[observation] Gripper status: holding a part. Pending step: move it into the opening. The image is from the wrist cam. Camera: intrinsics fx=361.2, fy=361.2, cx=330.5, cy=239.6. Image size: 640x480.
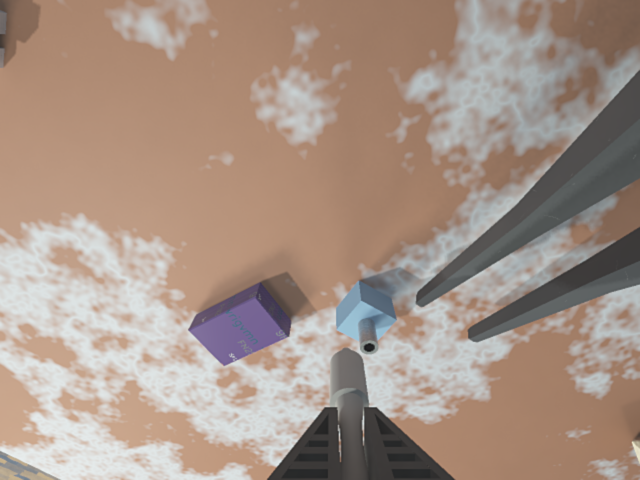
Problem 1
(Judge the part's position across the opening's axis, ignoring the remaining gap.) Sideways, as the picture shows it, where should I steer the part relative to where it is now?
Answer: Further right
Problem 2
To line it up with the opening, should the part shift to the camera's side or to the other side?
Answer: the other side
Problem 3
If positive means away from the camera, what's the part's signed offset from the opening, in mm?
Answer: -3.6 mm
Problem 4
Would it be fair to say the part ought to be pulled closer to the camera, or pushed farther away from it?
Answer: pushed
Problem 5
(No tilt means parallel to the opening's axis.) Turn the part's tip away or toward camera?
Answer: toward
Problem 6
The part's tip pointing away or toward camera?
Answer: away
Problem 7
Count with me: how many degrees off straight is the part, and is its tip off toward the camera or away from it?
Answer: 10.3 degrees, away from the camera.
